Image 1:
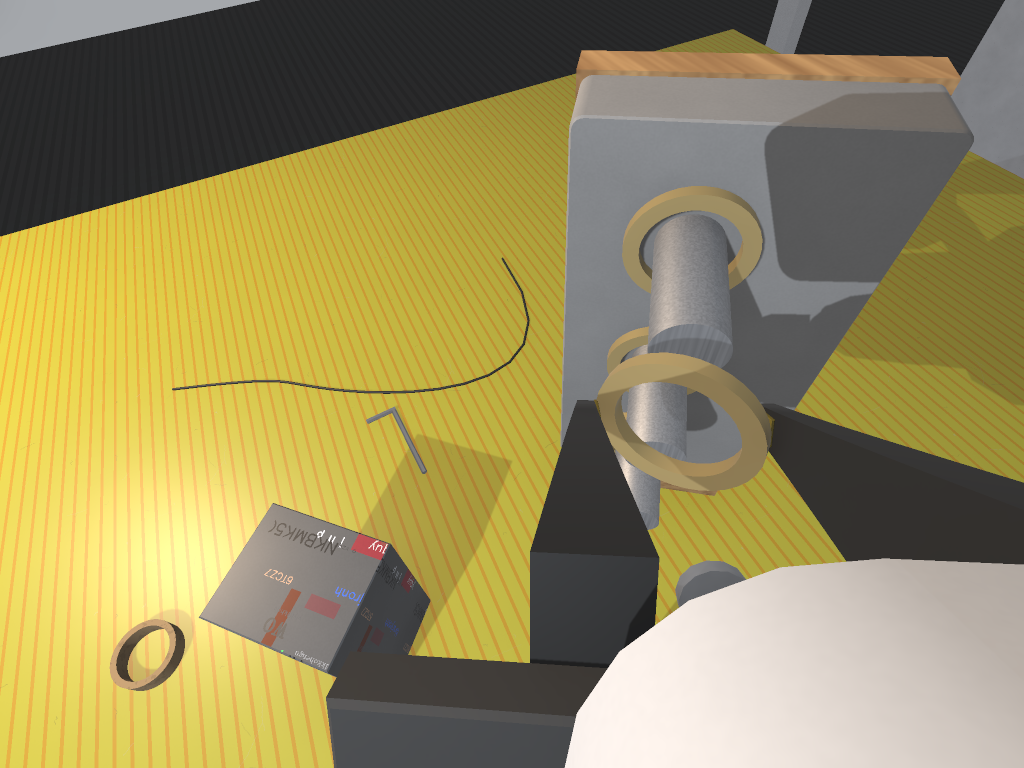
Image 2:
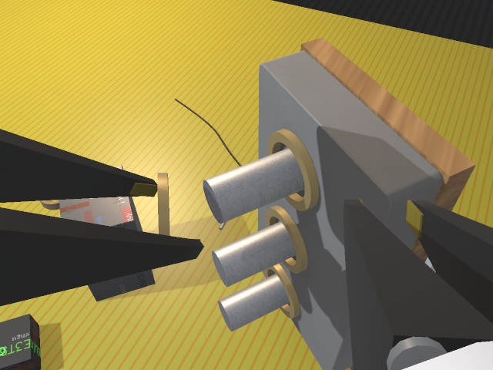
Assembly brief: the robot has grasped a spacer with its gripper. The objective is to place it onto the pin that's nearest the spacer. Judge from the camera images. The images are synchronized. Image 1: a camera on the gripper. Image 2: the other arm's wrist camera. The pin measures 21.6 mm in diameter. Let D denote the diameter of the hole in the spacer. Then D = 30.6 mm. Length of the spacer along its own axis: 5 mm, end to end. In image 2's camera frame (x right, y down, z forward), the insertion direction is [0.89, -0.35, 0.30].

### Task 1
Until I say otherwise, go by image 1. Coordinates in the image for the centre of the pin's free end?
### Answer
(689, 352)
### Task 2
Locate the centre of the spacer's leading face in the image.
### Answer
(680, 419)
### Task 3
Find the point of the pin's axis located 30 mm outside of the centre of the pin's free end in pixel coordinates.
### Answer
(688, 450)
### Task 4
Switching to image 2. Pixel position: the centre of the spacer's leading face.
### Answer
(168, 217)
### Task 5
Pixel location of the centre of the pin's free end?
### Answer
(212, 202)
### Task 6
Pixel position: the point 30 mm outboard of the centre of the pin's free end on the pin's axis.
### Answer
(150, 226)
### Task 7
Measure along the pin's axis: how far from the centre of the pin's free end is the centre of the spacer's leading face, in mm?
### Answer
20.8 mm
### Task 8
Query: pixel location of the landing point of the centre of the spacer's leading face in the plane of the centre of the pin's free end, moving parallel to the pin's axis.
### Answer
(211, 201)
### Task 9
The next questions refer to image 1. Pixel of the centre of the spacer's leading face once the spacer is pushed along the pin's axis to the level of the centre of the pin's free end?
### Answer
(681, 354)
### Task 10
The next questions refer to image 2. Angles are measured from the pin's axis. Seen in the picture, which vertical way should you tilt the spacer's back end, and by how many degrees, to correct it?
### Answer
Down, 20°
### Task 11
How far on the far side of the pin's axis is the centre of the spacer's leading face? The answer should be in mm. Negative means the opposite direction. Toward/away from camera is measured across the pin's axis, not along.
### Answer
2.1
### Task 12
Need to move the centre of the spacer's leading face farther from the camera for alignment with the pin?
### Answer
No
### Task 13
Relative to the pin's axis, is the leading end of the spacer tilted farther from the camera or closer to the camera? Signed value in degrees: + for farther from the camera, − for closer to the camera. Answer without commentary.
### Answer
-6
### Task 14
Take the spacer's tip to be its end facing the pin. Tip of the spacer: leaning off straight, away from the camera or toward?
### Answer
Toward
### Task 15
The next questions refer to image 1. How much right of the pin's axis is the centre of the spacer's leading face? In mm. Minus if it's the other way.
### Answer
-1.9
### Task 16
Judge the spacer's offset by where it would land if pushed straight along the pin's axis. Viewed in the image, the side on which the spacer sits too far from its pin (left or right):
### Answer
Left
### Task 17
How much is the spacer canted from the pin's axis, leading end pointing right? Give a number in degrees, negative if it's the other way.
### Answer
17
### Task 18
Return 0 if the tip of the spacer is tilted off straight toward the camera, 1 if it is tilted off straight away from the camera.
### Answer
1
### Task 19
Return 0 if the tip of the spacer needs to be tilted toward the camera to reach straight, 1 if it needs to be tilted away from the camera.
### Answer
0
